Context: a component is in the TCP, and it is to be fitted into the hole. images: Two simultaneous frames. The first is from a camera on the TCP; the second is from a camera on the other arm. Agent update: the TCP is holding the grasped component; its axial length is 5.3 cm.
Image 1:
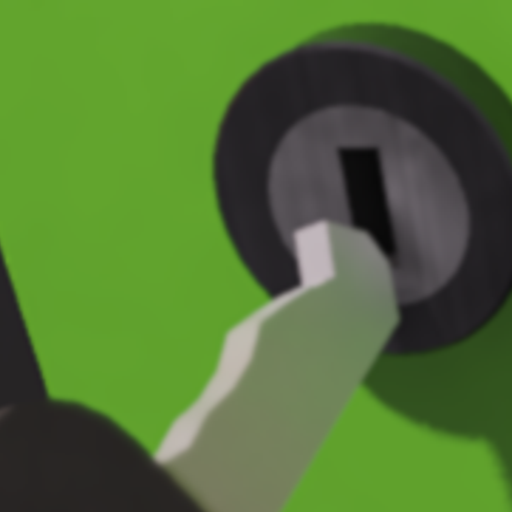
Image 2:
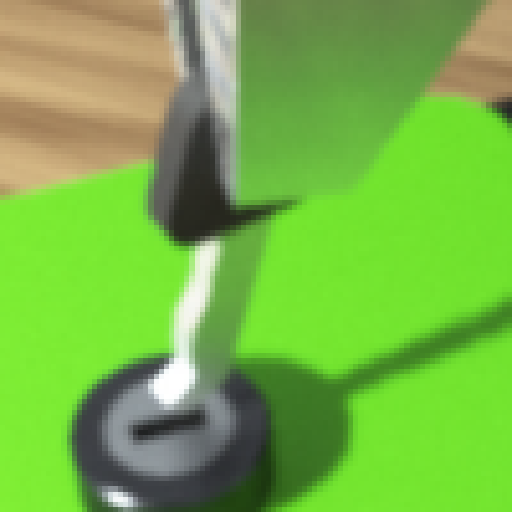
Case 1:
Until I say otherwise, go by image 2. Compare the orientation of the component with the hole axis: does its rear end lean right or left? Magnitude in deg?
right, 16°

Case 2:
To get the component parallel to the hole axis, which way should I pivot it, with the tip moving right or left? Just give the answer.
right

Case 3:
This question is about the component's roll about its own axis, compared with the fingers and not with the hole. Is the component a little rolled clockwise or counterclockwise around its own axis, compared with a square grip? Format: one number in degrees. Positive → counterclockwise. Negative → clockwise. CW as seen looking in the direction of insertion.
24

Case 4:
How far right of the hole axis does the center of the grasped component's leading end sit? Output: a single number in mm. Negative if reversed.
2

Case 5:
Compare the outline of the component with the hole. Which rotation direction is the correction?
Clockwise

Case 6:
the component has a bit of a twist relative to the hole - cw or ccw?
ccw

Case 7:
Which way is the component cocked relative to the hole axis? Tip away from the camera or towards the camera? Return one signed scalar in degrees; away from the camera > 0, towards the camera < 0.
5

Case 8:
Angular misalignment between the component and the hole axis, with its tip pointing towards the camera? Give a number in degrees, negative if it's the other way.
-5

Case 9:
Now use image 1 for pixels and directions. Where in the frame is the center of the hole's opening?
[369, 209]

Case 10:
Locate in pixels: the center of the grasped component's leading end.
[363, 253]

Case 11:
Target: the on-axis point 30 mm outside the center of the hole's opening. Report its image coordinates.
[212, 353]

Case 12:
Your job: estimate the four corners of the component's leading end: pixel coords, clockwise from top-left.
[337, 243], [366, 233], [388, 263], [359, 273]

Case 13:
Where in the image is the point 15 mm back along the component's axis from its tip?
[280, 376]

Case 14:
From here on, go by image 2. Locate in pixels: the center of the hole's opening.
[168, 425]

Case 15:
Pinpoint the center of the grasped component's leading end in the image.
[185, 399]

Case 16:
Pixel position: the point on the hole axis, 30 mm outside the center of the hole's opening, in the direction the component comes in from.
[138, 223]

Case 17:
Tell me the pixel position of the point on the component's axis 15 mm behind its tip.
[211, 307]

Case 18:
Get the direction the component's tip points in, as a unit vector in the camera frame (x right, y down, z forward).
[-0.17, 0.80, 0.58]

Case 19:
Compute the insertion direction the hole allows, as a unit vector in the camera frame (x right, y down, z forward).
[0.11, 0.84, 0.53]

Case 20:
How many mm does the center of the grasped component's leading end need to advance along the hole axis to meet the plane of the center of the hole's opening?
3 mm

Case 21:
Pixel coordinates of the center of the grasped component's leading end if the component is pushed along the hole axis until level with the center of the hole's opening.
[188, 419]

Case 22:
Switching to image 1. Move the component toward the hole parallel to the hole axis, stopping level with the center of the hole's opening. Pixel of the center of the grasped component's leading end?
[376, 240]

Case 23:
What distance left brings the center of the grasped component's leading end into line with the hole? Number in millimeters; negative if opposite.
0

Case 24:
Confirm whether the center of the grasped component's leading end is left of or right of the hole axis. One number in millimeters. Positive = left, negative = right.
0
